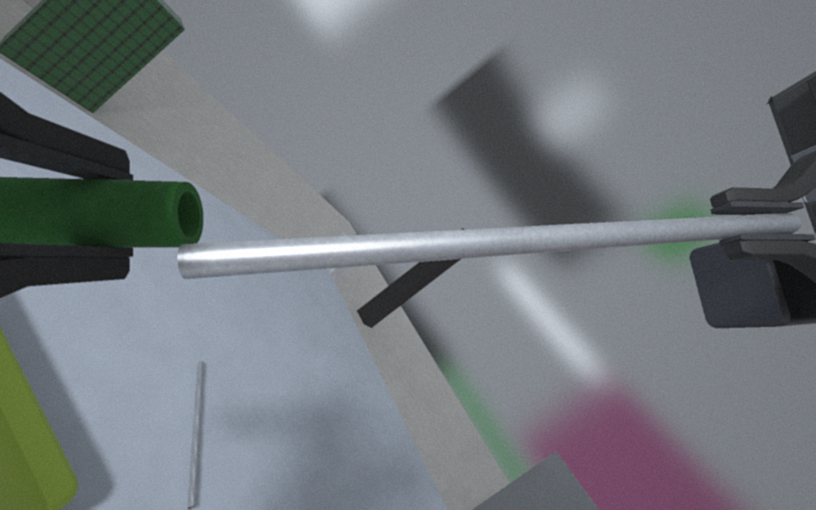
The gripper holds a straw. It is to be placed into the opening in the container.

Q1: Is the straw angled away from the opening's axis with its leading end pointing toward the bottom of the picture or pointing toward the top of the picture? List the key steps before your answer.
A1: Leading end at (184,261)
50 mm back along its center line: (447,245)
If it were straight, that would be at (456,260)
The difference has a component of 13.9 px toward the top of the picture
At about 4.83 px/mm, that's 13.9 / 4.83 = 2.9 mm
Its rear end leans asin(2.9 / 50) = 3° that way, so its leading end points toward the bottom of the picture
Final answer: Down
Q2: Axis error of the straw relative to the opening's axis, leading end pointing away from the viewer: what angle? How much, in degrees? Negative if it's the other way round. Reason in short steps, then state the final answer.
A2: If it were straight, the straw would be seen about 66° from end-on
It's seen about 72° from end-on
Its rear end leans 72 - 66 = 6° away from the viewer, so its leading end points toward the viewer
Final answer: -6
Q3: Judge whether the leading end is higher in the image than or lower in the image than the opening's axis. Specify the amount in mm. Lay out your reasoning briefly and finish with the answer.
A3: Leading end at (184,261), opening at (189,214)
Gap along the axis ≈ 0.9 mm
Pushed straight in, it lands at (179,261)
Its miss has a component of 47.0 px toward the bottom of the picture
Scale that way ≈ 5.49 px/mm
Offset = 47.0 / 5.49 = 8.6 mm
Final answer: 8.6 mm lower
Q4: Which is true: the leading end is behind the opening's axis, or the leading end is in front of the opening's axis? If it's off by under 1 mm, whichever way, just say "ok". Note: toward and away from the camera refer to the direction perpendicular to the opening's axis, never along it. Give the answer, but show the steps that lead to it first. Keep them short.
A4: Leading end at (184,261), opening at (189,214)
Gap along the axis ≈ 0.9 mm
Pushed straight in, it lands at (179,261)
Its miss has a component of 11.7 px toward the viewer
Scale that way ≈ 2.7 px/mm
Offset = 11.7 / 2.7 = 4.3 mm
Final answer: In front
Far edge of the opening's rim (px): (199,216)
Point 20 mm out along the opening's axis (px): (299,216)
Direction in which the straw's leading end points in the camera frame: [-0.97, 0.07, -0.25]
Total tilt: 7°
